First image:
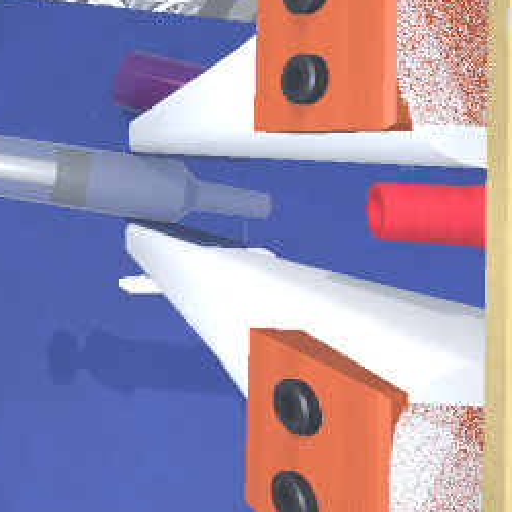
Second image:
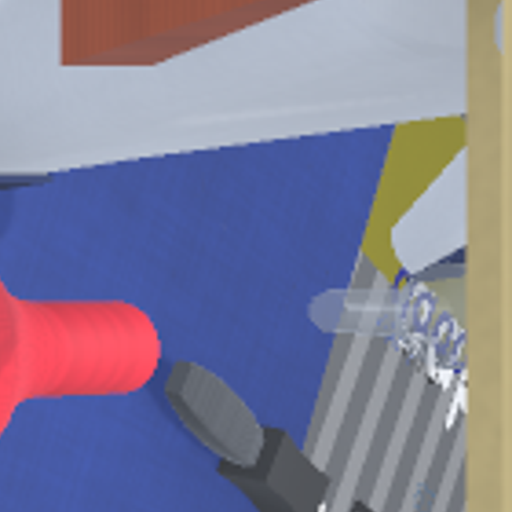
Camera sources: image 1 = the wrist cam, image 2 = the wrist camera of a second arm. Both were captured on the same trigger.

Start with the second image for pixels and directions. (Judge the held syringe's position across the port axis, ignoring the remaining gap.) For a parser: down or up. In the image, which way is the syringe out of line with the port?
up
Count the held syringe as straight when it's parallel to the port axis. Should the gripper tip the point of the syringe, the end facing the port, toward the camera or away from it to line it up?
Toward the camera
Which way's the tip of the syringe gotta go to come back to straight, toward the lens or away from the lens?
Toward
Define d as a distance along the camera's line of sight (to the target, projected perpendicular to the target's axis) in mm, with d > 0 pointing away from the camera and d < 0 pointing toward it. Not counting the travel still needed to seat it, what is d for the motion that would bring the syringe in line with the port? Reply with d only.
10
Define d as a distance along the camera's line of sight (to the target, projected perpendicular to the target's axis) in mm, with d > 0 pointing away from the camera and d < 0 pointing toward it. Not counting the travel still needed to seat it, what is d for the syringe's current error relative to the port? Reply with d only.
-10
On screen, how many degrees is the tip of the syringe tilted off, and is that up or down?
3°, up
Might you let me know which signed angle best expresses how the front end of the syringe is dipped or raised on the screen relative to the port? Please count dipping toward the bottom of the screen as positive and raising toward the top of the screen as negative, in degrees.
-3°
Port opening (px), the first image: (375, 210)
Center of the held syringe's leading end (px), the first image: (266, 206)
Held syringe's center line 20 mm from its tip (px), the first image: (154, 189)
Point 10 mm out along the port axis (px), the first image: (313, 207)
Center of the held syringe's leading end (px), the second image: (327, 311)
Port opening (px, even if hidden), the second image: (116, 347)
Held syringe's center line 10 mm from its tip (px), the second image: (404, 314)
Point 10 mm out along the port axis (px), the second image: (178, 345)
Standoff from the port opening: 20 mm
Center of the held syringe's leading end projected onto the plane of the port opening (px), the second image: (202, 312)
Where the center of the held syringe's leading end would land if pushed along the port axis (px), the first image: (397, 213)
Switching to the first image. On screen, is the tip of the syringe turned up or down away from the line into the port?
down
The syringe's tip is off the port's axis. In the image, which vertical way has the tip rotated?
Down
